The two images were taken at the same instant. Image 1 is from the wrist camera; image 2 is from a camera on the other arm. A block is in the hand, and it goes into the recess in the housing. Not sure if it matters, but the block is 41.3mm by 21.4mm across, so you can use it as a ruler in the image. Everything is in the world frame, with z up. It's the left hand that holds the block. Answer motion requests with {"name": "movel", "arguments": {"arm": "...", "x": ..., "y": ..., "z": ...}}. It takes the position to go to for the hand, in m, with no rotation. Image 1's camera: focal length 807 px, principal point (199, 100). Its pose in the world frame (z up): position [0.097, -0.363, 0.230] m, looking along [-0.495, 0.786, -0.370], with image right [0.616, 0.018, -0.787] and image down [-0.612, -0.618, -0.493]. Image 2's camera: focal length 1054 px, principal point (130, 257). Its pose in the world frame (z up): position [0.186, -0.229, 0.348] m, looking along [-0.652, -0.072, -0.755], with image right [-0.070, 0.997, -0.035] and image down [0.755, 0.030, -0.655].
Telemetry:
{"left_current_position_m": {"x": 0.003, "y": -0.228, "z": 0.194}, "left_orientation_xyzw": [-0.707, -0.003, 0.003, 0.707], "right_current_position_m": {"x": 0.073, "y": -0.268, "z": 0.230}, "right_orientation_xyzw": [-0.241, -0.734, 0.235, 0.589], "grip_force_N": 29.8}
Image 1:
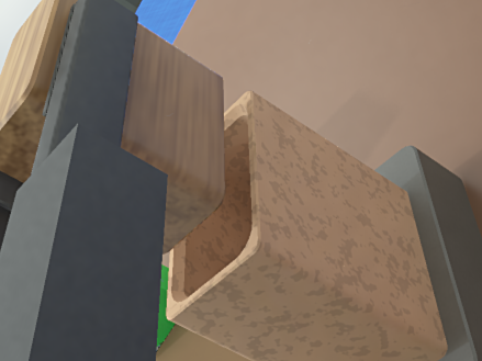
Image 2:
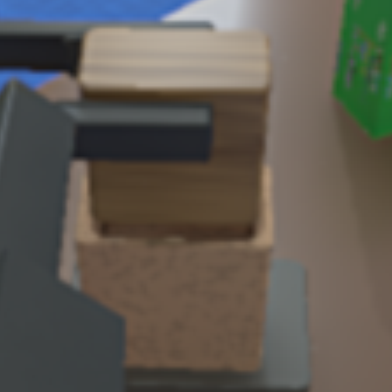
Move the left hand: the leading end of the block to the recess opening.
{"name": "movel", "arguments": {"arm": "left", "x": -0.003, "y": -0.228, "z": 0.185}}
